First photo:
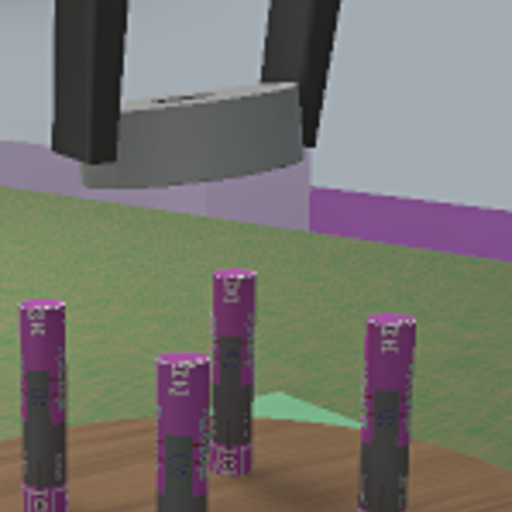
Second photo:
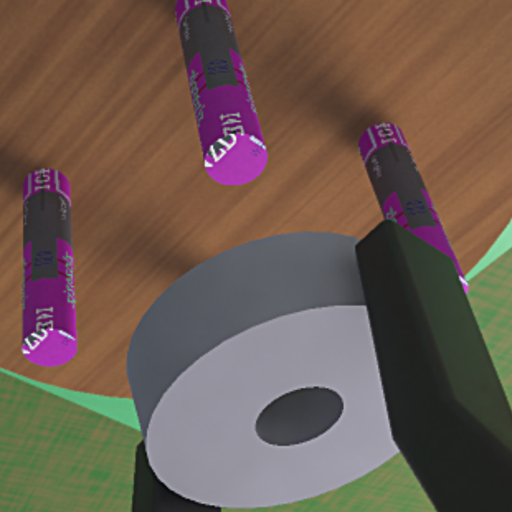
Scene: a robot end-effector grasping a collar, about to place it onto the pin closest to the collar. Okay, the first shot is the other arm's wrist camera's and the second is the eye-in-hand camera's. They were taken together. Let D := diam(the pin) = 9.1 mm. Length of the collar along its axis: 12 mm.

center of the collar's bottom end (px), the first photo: (191,171)
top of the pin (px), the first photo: (183,358)
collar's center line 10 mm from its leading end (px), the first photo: (185,112)
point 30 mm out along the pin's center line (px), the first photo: (184,184)
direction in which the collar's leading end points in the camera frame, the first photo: [0.13, 0.97, 0.21]
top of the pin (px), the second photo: (236,160)
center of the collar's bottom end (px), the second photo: (270,342)
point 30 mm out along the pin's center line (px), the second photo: (269,304)
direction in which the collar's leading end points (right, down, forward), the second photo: [-0.24, -0.73, 0.64]
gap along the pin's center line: 31 mm
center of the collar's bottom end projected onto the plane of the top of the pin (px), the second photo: (236,191)
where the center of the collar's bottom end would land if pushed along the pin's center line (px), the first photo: (189,349)
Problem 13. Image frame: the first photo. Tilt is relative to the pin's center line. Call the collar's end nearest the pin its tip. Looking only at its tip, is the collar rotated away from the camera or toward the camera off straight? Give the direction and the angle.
Toward the camera, 3.3°
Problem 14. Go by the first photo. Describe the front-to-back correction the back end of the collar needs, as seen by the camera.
Leaning toward the camera
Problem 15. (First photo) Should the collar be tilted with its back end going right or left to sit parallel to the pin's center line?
right
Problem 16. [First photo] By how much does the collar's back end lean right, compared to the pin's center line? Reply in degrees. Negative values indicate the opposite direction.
-6.6
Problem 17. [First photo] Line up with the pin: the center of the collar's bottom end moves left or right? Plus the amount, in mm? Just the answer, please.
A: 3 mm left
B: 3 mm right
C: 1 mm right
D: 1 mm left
D
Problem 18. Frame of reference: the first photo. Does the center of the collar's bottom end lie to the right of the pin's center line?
yes
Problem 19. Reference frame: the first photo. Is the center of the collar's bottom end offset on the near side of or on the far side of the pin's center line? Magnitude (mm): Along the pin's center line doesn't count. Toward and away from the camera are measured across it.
far side, 6 mm
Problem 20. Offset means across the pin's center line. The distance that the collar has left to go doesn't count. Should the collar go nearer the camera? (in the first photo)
Yes
